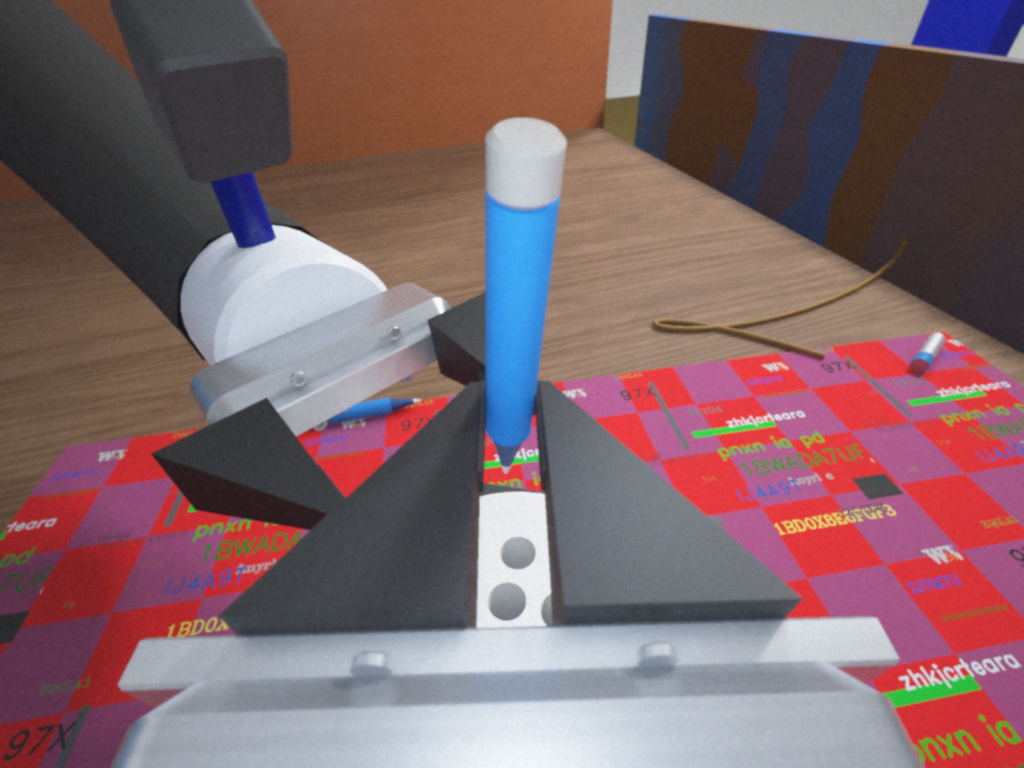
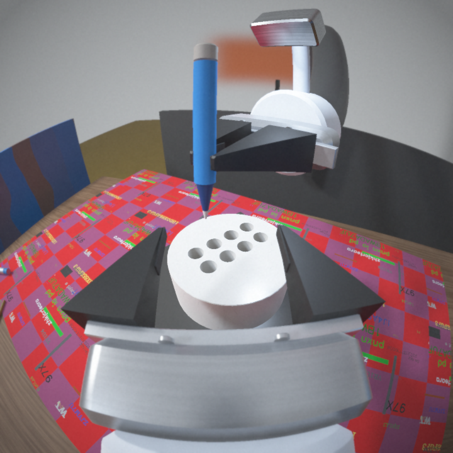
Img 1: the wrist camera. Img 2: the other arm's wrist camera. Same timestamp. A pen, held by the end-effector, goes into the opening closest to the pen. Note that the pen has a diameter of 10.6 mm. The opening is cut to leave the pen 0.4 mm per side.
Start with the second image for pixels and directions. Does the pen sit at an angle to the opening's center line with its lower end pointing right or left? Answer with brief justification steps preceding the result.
Lower end at (205, 218)
50 mm back along its center line: (204, 119)
If it were straight, that would be at (199, 121)
The difference has a component of 5.9 px right
At about 2.32 px/mm, that's 5.9 / 2.32 = 2.5 mm
Its back end leans asin(2.5 / 50) = 3° that way, so its lower end points left
Answer: left
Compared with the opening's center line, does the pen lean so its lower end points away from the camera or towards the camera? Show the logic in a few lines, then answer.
If it were straight, the pen would be seen about 54° from end-on
It's seen about 63° from end-on
Its back end leans 63 - 54 = 9° away from the camera, so its lower end points towards the camera
Answer: towards
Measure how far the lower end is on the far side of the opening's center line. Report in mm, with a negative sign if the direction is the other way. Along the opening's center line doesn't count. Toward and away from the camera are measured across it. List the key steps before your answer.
The second image: lower end at (205, 218), opening at (208, 266)
The first image: lower end at (505, 471), opening at (518, 552)
Let g be the gap along the axis, d the offset away from the second image's camera, and s the offset to the right in the second image
s ≈ 0.8 mm
In the second image it looks 24.7 mm out along the axis: 0.67 g + 0.75 d = 24.7
In the first image it looks 20.1 mm out along the axis: 0.5 g - 0.62 d - 0.6 s = 20.1
Solving: g = 38.9 mm, d = -1.8 mm
Answer: -1.8
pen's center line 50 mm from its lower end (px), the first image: (514, 332)
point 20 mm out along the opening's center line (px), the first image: (515, 515)
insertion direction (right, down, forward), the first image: [0.03, 0.76, 0.65]
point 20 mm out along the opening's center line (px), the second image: (206, 243)
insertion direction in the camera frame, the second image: [0.01, 0.79, 0.62]
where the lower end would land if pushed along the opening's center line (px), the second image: (210, 268)
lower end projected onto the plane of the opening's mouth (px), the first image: (512, 551)
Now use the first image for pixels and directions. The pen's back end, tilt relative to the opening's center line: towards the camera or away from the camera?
towards
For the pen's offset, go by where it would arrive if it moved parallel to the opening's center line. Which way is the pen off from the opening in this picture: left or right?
left
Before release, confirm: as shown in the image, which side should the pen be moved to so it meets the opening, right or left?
Right
